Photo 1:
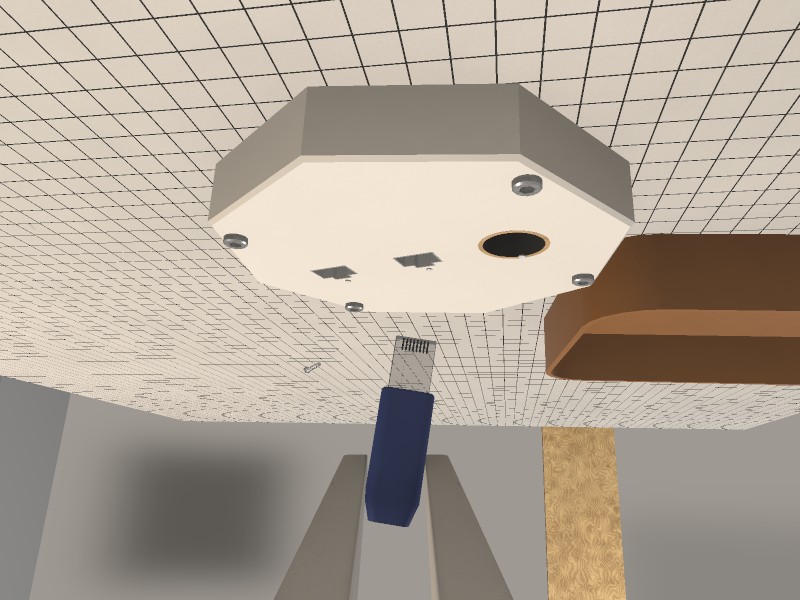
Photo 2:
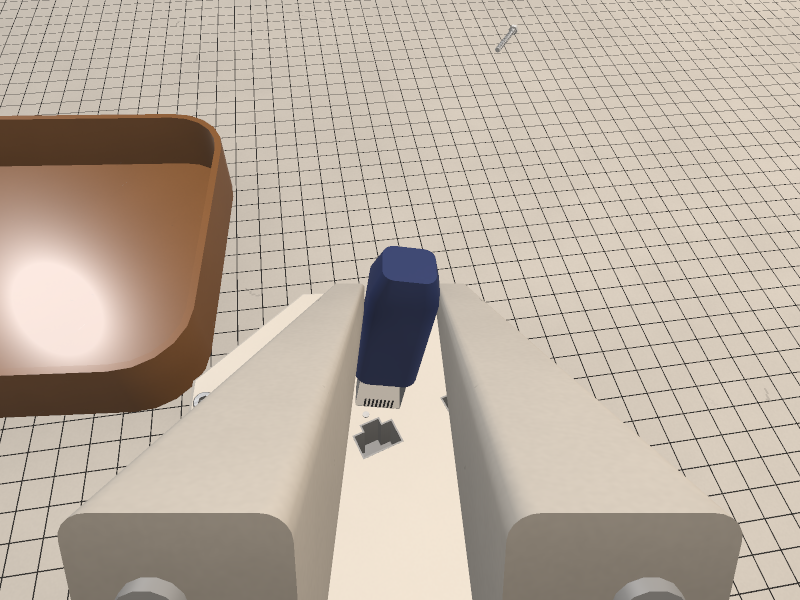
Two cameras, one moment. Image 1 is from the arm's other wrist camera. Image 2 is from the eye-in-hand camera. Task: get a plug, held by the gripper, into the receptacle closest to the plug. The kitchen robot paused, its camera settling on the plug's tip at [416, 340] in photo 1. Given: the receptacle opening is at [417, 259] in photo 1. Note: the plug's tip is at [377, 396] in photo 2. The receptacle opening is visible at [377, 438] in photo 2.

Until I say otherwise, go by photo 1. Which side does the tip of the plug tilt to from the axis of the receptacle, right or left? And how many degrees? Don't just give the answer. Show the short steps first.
Tip at [416, 340]
50 mm back along its center line: [388, 520]
If it were straight, that would be at [411, 524]
The difference has a component of 23.1 px left
At about 3.75 px/mm, that's 23.1 / 3.75 = 6.2 mm
Its back end leans asin(6.2 / 50) = 7° that way, so its tip points right
So: Right, 7 deg
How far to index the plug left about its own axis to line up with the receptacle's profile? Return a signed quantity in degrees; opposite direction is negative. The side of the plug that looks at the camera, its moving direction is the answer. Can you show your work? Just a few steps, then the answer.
Across its tip, its midline runs from [396, 337] to [436, 343]
Matched to the receptacle, that would run from [398, 339] to [434, 341]
So it's rolled about 26° right
So: 26
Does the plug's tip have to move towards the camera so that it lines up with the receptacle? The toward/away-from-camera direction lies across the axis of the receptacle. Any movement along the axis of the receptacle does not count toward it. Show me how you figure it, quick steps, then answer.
Photo 1: tip at [416, 340], receptacle at [417, 259]
Photo 2: tip at [377, 396], receptacle at [377, 438]
Let g be the gap along the axis, d the offset away from photo 1's camera, and s the offset to the right in photo 1
s ≈ 0.2 mm
In photo 1 it looks 23.2 mm out along the axis: 0.93 g + 0.37 d = 23.2
In photo 2 it looks 10.7 mm out along the axis: 0.41 g + 0.91 d - 0.01 s = 10.7
Solving: g = 24.7 mm, d = 0.6 mm
So: Yes
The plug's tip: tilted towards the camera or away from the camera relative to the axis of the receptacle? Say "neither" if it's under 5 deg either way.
neither
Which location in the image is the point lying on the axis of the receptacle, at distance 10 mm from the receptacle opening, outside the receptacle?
[416, 291]
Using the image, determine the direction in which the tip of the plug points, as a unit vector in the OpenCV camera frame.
[0.16, -0.96, 0.24]
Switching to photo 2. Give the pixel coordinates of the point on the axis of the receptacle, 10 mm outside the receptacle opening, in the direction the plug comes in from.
[378, 423]
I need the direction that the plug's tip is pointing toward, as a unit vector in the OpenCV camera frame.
[-0.16, 0.65, 0.74]
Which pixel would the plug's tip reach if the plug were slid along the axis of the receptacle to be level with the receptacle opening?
[377, 436]
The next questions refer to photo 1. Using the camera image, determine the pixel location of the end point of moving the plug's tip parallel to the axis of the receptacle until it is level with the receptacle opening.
[418, 260]
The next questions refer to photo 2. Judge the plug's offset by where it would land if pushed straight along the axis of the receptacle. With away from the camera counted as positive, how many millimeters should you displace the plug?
-0.6 mm
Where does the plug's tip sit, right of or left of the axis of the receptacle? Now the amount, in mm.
Left, 0.2 mm
